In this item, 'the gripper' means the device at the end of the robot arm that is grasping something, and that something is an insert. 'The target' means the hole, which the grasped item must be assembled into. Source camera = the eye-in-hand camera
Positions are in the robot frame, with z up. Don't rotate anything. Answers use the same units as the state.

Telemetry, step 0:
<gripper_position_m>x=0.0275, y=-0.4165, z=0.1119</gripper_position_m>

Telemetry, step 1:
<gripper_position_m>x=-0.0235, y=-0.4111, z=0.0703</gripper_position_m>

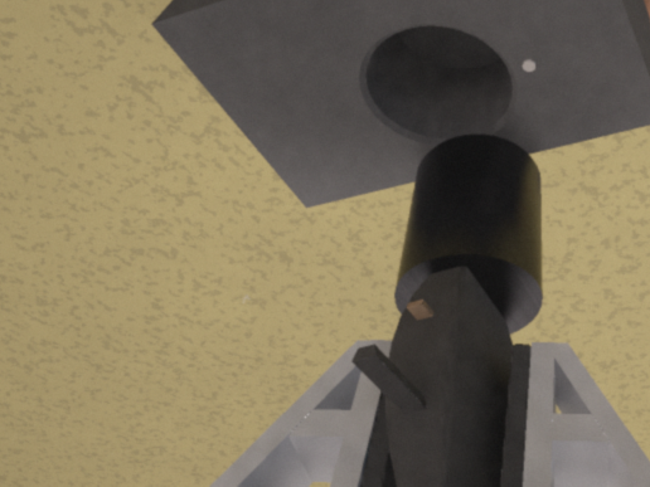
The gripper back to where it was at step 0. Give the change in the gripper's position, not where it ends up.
x=0.0510, y=-0.0054, z=0.0416

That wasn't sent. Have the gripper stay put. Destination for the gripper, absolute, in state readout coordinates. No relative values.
x=-0.0235, y=-0.4111, z=0.0703

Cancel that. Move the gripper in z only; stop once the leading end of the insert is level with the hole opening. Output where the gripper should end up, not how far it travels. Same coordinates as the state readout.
x=-0.0235, y=-0.4111, z=0.0660
